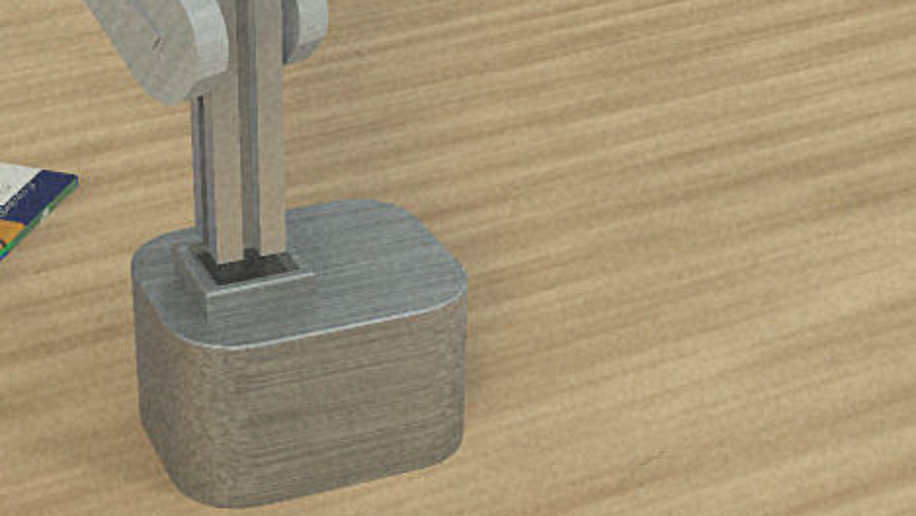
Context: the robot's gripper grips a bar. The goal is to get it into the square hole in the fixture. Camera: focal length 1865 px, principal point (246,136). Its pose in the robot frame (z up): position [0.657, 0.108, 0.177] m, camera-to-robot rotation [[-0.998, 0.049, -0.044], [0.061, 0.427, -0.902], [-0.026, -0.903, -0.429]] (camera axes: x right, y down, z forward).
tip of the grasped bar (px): (240,241)
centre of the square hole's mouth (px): (242,257)
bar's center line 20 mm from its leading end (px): (236,111)
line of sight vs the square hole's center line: 61°
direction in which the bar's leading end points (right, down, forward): [0.03, 0.90, 0.43]
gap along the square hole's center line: 2 mm
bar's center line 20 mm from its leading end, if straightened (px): (236,111)
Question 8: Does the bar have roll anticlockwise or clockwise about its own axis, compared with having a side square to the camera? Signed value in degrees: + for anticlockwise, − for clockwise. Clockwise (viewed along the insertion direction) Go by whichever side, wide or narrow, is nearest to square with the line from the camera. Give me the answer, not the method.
18
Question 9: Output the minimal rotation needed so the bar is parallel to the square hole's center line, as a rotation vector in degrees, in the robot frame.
[0, 0, 0]
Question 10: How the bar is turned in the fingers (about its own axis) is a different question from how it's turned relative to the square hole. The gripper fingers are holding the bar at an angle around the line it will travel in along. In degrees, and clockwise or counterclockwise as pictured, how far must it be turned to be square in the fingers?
20 degrees, counterclockwise
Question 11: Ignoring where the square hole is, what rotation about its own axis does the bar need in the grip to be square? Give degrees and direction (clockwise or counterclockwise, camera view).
20° counterclockwise
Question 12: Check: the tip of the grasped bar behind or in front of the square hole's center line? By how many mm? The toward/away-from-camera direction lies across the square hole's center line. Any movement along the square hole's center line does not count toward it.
0 mm
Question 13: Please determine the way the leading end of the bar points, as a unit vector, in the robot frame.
[0.00, 0.00, -1.00]
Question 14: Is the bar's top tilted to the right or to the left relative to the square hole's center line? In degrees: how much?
0°
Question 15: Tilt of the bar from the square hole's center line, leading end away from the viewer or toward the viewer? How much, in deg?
0°
